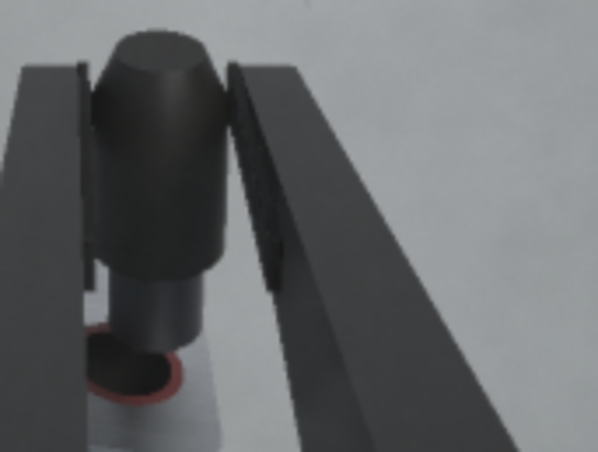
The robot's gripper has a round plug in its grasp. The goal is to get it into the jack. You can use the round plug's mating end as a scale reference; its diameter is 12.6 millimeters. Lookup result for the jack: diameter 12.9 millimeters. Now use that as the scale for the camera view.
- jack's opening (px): x=123, y=362
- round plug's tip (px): x=155, y=333
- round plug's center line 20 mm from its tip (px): x=157, y=199
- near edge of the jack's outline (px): x=116, y=394
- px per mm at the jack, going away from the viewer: 4.8
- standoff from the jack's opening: 3 mm
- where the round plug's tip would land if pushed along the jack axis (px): x=151, y=351

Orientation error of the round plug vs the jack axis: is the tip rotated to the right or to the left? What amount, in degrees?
9 deg right

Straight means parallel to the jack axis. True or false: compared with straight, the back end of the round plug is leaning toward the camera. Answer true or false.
true

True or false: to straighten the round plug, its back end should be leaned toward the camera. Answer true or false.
false

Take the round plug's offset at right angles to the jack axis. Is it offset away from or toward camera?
Away

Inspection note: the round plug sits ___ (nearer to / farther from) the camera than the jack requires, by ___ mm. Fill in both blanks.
Farther from, 4 mm
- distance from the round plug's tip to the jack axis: 5 mm
